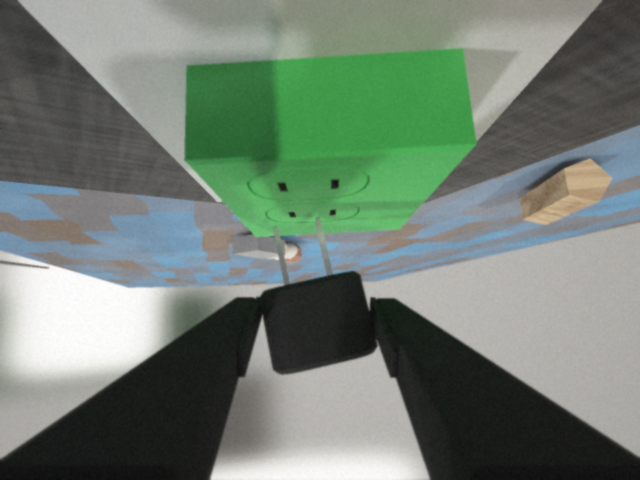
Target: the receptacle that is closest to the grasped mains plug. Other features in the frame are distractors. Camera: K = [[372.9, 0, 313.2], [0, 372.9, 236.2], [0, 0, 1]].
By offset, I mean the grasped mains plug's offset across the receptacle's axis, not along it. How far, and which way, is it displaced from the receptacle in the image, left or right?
5 mm left
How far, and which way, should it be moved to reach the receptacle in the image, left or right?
5 mm right
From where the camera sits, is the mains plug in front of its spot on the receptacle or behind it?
in front
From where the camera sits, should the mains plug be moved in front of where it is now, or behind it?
behind
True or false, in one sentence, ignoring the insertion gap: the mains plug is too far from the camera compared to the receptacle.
False, it is not too far from the camera.
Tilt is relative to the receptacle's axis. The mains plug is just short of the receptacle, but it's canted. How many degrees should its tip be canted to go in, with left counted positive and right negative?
-10°
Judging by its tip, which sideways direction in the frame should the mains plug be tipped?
Right
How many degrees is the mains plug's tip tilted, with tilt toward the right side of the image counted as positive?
-10°
